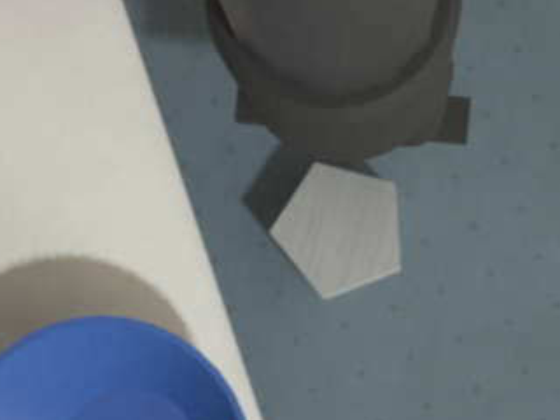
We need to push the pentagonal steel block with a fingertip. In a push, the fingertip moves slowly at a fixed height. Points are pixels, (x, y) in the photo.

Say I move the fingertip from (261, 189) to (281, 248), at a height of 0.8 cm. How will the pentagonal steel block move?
It slides, and turns counterclockwise by about 25° (seen from above).
